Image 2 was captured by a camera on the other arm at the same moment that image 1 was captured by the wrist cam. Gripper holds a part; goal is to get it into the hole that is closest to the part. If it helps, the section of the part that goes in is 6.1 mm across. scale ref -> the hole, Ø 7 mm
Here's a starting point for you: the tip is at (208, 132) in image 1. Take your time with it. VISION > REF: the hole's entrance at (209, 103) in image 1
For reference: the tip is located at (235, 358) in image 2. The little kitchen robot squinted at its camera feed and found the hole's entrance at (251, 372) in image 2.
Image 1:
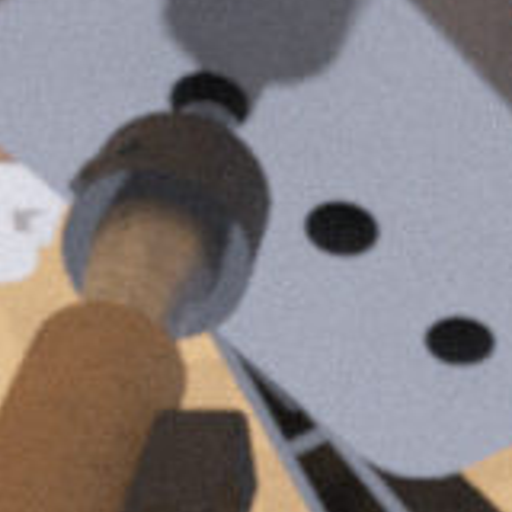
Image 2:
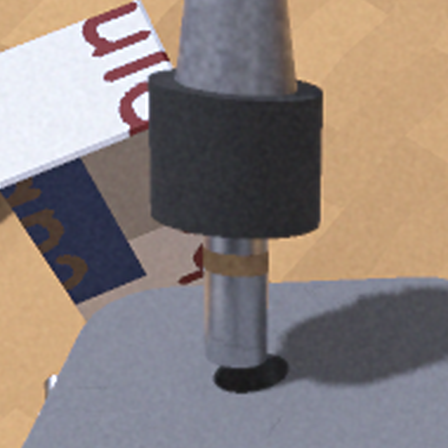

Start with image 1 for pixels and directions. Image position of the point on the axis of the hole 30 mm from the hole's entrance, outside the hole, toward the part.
(167, 332)
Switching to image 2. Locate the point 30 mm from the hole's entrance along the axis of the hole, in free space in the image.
(180, 83)
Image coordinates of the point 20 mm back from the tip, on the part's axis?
(236, 153)
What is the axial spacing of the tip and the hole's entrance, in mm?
2.5
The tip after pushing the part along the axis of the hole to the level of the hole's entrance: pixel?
(241, 379)
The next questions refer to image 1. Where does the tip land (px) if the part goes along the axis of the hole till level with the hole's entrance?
(211, 115)
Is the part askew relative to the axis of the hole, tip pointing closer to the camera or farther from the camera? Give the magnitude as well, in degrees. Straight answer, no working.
16° farther
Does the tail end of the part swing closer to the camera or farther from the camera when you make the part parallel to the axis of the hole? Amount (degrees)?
16° farther
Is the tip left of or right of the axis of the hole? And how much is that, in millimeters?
0.4 mm right
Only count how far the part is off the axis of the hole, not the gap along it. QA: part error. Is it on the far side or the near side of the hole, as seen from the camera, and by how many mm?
Far side, 1.3 mm
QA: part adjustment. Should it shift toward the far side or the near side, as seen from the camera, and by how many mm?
Near side, 1.3 mm
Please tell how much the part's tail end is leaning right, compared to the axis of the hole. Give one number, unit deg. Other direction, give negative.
-5
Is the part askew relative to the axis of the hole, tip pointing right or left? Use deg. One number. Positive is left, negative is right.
-5
